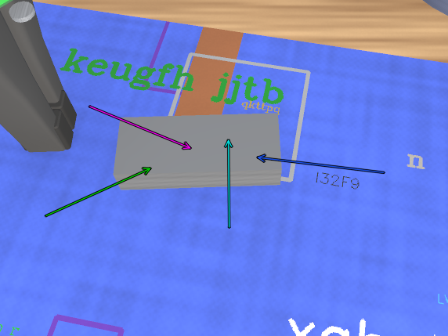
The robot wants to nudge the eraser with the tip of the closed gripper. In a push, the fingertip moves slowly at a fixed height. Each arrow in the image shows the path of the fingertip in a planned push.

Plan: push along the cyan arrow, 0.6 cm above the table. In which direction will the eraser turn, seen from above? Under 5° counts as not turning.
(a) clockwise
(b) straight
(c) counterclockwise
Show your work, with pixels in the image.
The push goes from [229, 227] to [228, 140].
In the image, it goes mostly up.
The center of mass is at [200, 151].
The push's line passes right of the center of mass.
Pushing up, right of the center of mass, turns it counterclockwise.
Answer: c
